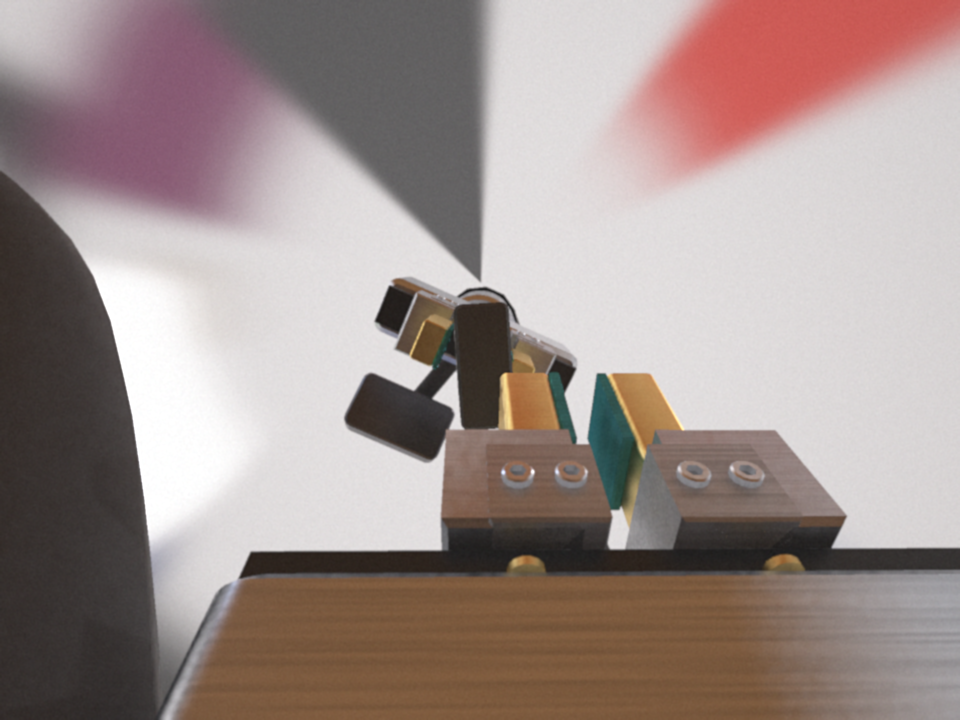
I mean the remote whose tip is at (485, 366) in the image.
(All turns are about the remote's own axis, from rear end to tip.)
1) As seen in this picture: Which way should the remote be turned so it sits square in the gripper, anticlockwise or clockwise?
Clockwise

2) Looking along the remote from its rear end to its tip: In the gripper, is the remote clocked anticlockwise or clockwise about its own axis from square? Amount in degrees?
Clockwise, 27°

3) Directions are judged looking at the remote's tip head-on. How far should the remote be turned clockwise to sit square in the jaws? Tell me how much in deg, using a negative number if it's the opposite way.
27

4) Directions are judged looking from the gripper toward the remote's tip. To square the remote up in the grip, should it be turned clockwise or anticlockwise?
Anticlockwise
